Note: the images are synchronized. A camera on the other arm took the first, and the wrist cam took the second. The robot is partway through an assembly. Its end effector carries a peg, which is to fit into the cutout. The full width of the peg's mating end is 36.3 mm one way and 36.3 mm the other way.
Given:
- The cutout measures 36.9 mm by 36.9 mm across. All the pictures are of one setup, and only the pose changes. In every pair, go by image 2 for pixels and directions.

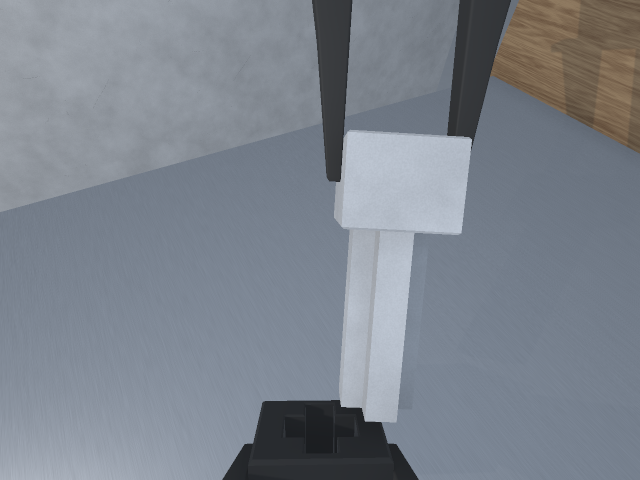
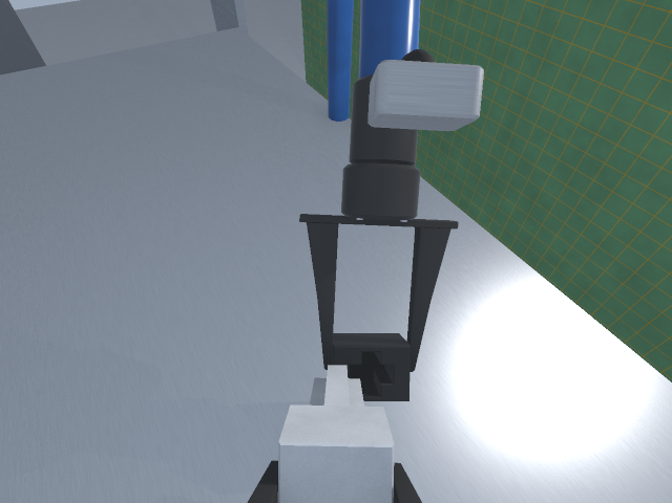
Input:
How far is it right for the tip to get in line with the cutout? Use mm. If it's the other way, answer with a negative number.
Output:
29.6

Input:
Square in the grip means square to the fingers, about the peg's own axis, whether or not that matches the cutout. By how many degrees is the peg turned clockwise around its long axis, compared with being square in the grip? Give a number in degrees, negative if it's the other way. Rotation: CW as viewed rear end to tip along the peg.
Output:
0.0

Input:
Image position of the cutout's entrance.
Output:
(371, 374)

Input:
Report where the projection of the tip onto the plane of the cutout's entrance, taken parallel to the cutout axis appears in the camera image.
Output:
(336, 383)

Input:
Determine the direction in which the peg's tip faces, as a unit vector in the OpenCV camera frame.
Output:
[0.01, -0.01, 1.00]

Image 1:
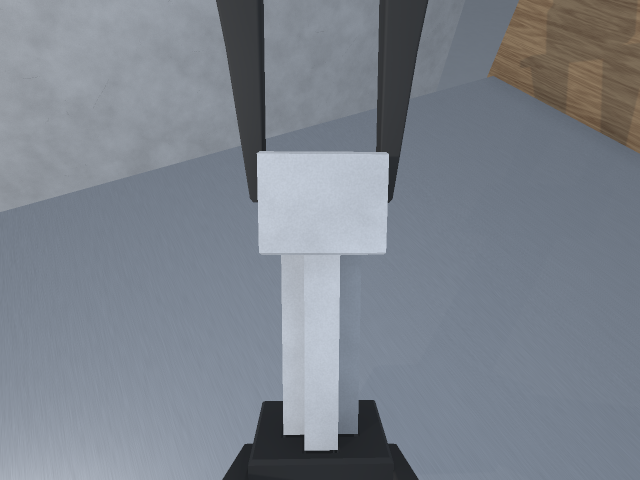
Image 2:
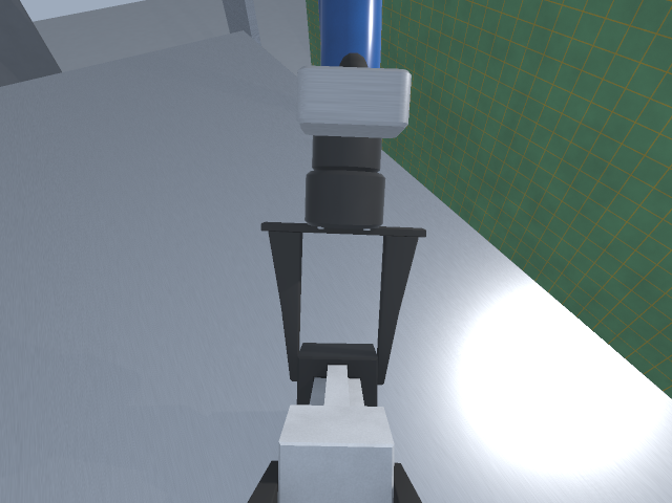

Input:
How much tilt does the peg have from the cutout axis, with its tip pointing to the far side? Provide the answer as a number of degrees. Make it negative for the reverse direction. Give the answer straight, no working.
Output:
0.0

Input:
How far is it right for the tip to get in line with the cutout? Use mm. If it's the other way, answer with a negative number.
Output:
0.0

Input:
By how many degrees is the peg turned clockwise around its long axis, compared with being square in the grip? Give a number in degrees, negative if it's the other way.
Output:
0.0

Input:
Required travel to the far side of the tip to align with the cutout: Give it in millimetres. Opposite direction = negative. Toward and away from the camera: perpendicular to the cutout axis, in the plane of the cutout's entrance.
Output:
0.0

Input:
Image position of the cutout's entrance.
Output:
(337, 387)

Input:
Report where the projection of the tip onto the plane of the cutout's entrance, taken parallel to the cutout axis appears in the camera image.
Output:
(337, 387)

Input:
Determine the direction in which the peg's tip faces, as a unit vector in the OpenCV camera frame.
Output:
[0.01, -0.01, 1.00]

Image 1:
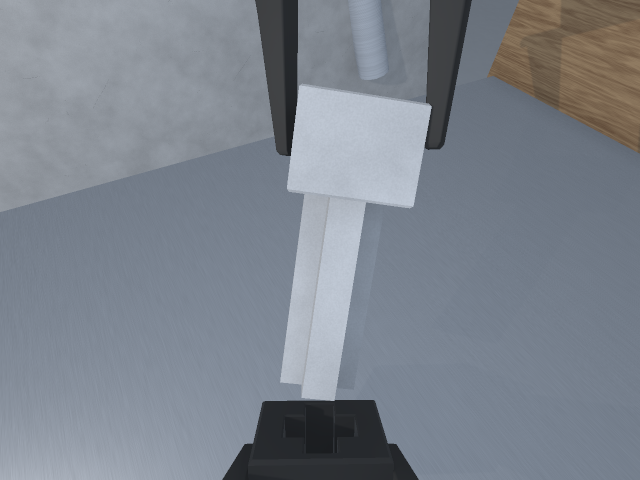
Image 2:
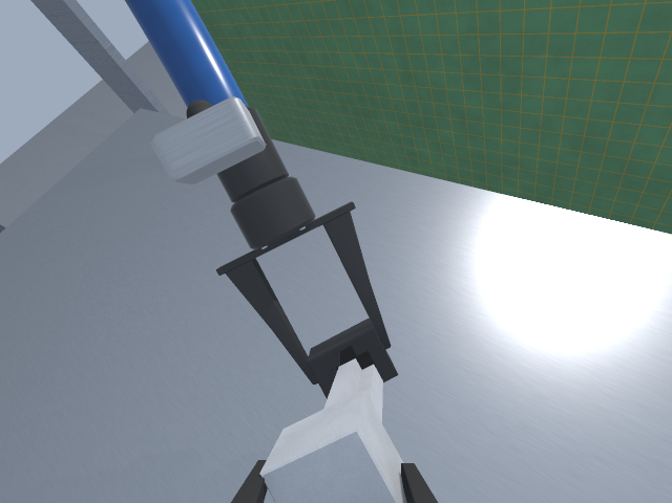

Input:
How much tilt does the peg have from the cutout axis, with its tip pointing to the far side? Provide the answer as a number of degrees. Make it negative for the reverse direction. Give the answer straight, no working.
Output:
-1.2

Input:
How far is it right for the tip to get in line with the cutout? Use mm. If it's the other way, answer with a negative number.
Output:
-3.0

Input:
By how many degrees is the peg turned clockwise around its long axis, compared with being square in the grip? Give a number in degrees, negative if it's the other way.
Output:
-30.2

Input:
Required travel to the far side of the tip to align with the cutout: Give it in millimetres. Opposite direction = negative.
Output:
-2.8

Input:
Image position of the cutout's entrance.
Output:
(352, 369)

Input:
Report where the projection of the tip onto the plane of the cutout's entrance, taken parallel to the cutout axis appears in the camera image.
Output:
(356, 372)

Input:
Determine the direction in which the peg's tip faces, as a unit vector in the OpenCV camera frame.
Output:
[0.14, -0.05, 0.99]

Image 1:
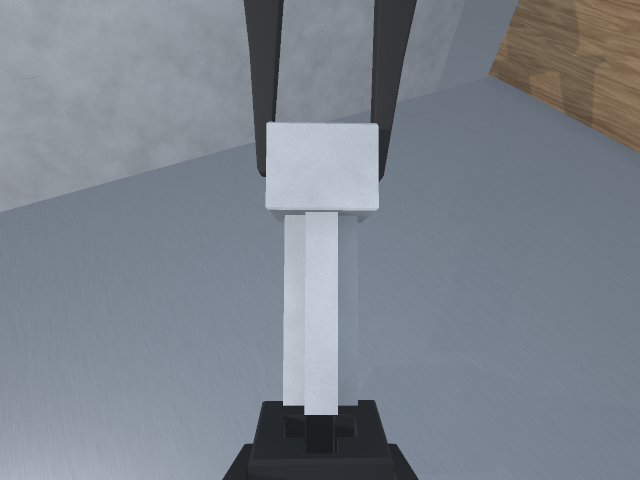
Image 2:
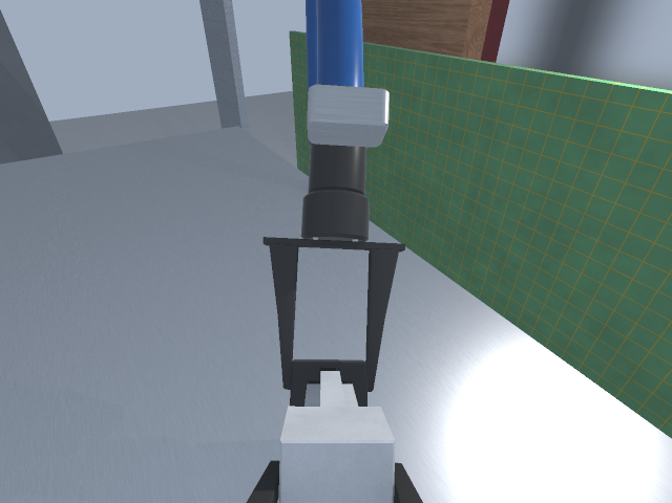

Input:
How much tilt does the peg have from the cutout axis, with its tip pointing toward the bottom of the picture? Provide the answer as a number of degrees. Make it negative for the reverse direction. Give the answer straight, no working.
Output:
-12.1

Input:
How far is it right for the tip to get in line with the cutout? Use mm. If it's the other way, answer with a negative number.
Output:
-0.1

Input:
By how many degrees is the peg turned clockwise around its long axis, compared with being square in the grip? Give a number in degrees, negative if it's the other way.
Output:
0.2

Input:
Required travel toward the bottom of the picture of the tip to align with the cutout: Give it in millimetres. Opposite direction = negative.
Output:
0.2

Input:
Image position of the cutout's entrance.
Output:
(328, 391)

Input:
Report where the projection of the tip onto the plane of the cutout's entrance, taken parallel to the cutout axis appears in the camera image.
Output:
(329, 391)

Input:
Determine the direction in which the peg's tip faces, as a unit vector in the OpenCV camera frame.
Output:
[-0.04, 0.03, 1.00]

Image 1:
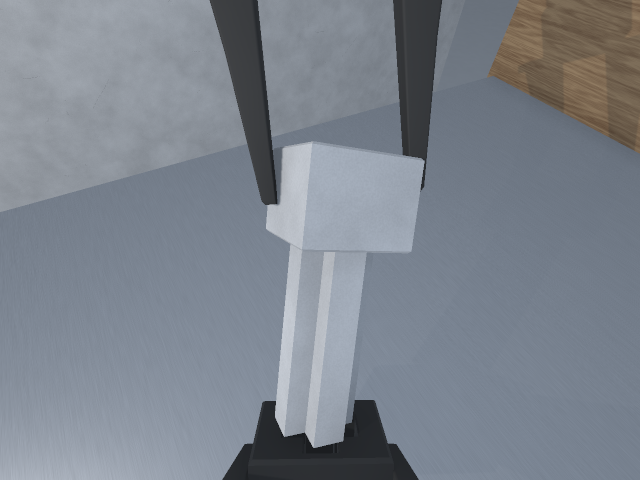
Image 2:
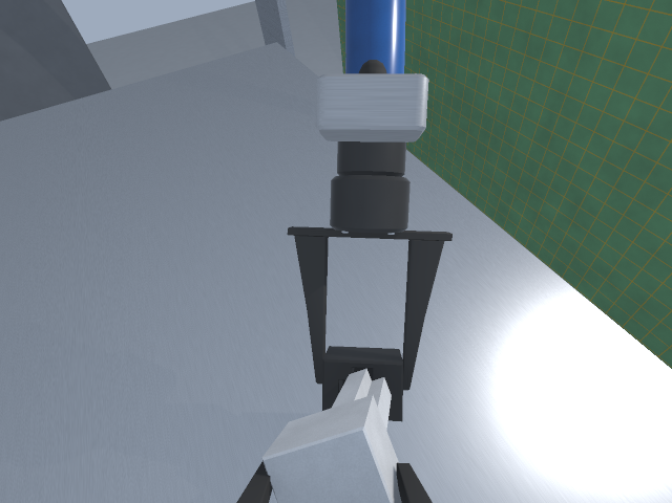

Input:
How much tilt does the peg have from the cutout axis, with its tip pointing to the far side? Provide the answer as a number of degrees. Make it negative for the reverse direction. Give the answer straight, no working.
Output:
0.6

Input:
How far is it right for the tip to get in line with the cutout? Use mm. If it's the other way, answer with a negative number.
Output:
-3.5

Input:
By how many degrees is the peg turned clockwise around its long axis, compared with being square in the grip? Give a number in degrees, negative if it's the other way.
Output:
-22.4

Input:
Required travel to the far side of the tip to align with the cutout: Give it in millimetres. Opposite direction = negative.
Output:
-0.1

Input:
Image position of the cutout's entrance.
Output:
(362, 391)

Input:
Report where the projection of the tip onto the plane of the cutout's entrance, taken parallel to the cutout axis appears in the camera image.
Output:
(366, 391)

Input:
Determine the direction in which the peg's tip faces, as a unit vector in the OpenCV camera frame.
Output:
[0.20, 0.02, 0.98]
